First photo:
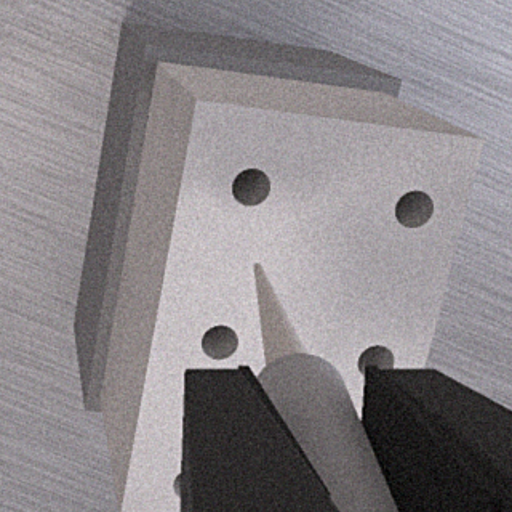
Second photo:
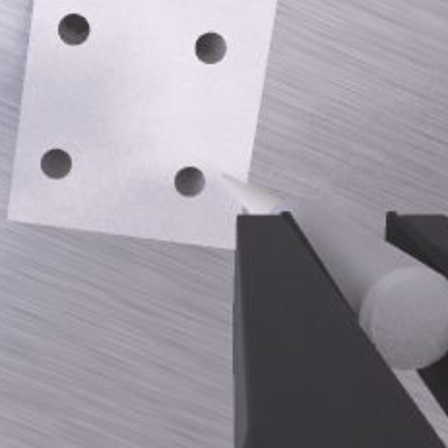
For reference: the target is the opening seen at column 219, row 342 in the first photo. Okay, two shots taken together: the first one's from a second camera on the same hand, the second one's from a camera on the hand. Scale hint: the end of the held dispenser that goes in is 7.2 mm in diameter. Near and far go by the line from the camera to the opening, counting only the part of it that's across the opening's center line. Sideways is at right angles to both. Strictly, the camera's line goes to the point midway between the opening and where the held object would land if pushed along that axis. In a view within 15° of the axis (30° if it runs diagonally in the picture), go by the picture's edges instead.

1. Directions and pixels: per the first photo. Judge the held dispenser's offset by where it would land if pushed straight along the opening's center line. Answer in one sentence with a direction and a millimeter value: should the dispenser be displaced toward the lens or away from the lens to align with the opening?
It should be displaced 21 mm away from the lens.

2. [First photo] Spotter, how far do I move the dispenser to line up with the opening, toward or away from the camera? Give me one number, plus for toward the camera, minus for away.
-21 mm

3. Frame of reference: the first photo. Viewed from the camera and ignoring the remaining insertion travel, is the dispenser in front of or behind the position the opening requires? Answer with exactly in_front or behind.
in_front

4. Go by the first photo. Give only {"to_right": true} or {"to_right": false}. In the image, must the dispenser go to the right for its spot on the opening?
{"to_right": false}

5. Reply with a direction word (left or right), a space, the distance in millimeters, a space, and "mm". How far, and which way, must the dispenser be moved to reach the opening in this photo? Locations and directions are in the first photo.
left 13 mm

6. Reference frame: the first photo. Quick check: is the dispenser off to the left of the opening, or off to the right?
It's off to the right.

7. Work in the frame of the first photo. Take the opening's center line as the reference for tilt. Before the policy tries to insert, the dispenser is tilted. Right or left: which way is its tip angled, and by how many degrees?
Right, 6 degrees

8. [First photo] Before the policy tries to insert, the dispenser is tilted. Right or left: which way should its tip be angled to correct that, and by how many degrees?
Left, 6 degrees

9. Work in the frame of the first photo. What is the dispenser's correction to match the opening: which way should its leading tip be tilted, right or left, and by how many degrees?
Left, 6 degrees
